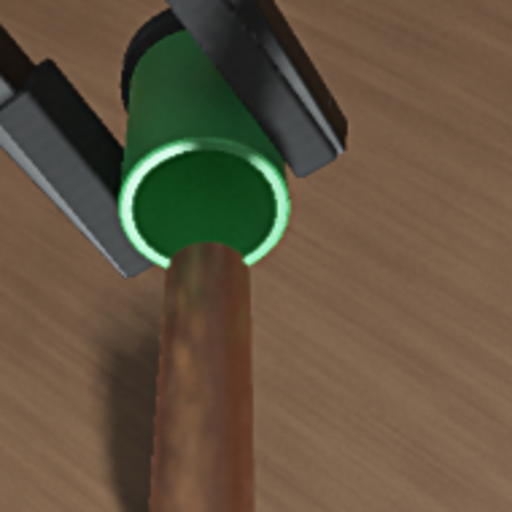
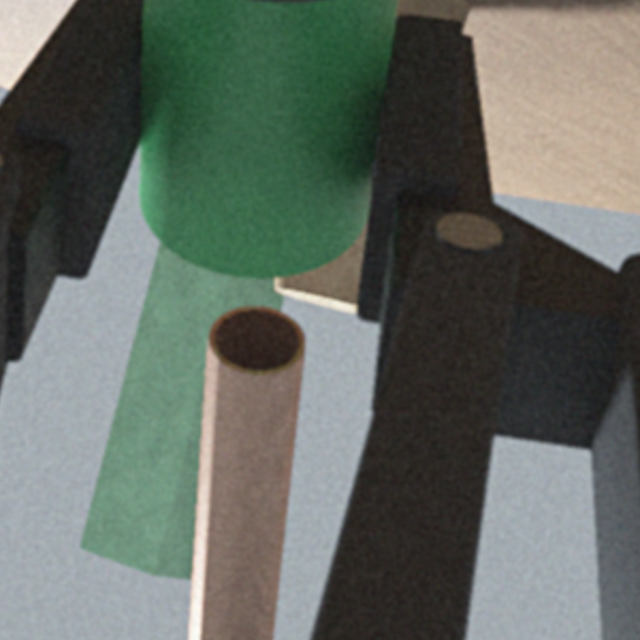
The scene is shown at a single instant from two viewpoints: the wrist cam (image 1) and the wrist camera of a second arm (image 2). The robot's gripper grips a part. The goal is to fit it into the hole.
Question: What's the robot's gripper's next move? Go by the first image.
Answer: It's lined up and straight, so guide it straight in.
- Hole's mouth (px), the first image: (204, 210)
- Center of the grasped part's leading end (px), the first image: (207, 277)
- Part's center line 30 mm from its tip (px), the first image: (203, 459)
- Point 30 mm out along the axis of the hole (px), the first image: (205, 368)
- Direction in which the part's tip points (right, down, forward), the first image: [0.02, -0.76, 0.65]
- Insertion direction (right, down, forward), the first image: [0.00, -0.78, 0.62]
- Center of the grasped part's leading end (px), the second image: (257, 339)
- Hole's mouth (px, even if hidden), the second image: (253, 200)
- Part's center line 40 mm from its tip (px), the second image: (235, 590)
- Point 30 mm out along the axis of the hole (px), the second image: (236, 410)
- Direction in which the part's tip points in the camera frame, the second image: [0.05, -0.80, -0.60]
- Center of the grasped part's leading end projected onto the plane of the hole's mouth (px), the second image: (268, 215)
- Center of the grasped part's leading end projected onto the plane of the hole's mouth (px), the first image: (207, 195)
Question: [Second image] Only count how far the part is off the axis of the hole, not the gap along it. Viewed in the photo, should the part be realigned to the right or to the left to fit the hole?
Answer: Left
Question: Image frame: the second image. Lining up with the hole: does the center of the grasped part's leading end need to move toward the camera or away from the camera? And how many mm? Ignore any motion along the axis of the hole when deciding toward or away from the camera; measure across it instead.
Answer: Away, 1.8 mm
